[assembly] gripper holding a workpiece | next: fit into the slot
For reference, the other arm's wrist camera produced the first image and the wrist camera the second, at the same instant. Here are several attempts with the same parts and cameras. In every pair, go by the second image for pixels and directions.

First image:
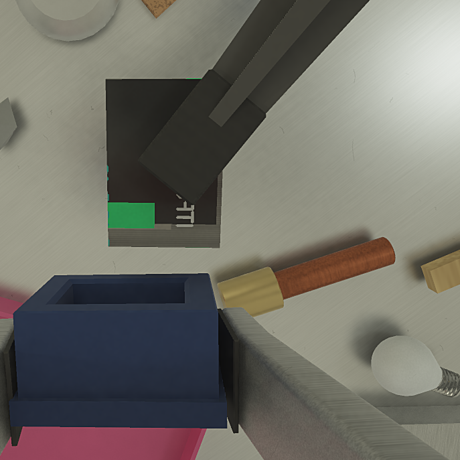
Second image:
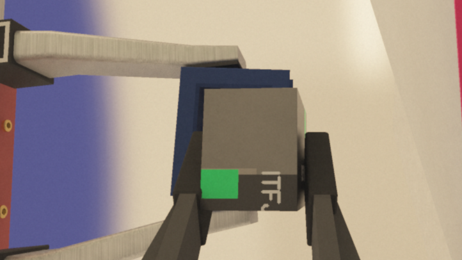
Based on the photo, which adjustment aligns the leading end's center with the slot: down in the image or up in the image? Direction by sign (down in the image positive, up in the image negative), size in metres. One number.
-0.010
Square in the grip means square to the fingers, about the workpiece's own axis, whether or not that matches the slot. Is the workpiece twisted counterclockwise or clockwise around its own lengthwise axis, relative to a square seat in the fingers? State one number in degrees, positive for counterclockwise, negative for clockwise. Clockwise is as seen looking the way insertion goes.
0
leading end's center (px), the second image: (271, 158)
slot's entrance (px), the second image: (232, 130)
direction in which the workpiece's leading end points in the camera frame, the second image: [0.09, 0.21, 0.97]
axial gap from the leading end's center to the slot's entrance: 0.010 m

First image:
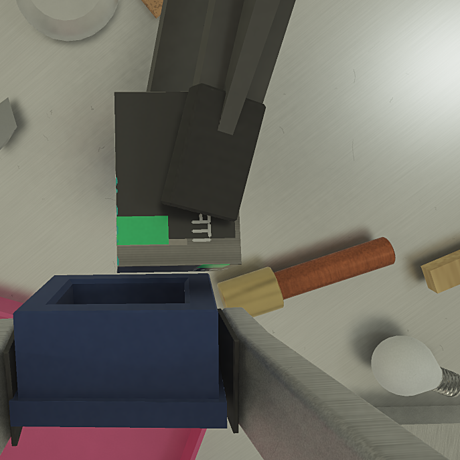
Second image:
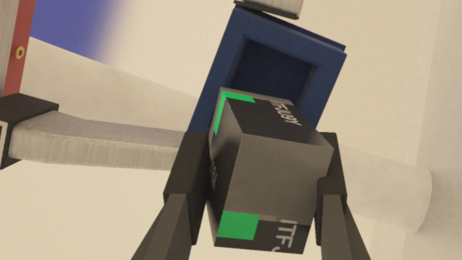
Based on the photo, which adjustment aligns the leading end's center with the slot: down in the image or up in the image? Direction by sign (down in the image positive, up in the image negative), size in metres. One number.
-0.011
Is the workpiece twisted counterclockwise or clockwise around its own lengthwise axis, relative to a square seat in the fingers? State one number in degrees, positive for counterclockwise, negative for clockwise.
-15
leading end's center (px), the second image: (244, 136)
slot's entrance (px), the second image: (264, 96)
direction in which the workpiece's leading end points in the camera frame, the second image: [-0.26, -0.25, 0.93]
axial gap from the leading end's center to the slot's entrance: 0.005 m

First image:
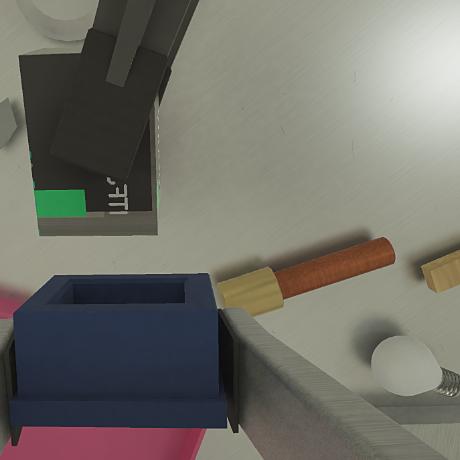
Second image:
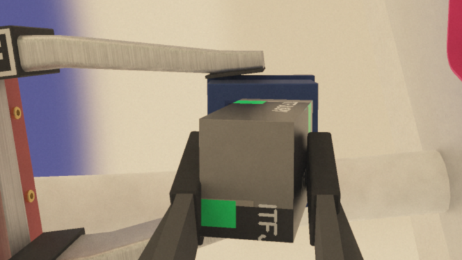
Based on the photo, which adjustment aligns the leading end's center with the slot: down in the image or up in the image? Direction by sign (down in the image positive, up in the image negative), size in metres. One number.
0.004
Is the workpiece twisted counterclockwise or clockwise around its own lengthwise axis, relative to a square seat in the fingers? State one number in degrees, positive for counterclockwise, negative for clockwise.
0
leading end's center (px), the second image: (277, 143)
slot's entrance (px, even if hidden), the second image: (263, 146)
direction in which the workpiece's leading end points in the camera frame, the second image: [0.15, -0.08, 0.98]
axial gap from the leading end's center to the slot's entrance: 0.016 m

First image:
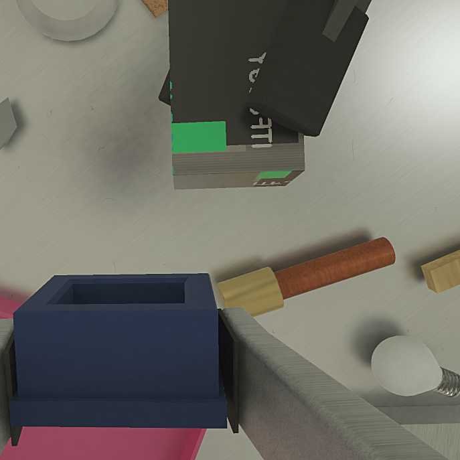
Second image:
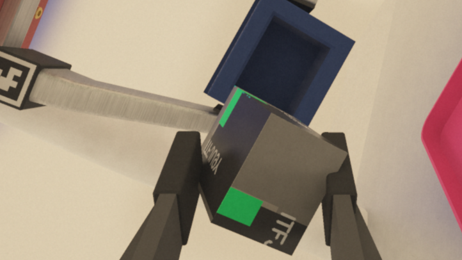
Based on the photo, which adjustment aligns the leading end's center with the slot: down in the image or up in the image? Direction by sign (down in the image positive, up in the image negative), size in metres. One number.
-0.020
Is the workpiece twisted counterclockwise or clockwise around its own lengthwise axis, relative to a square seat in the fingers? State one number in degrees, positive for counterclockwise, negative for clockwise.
-30
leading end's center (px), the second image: (243, 140)
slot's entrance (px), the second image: (283, 67)
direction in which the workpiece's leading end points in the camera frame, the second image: [-0.31, -0.15, 0.94]
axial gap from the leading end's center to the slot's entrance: 0.024 m
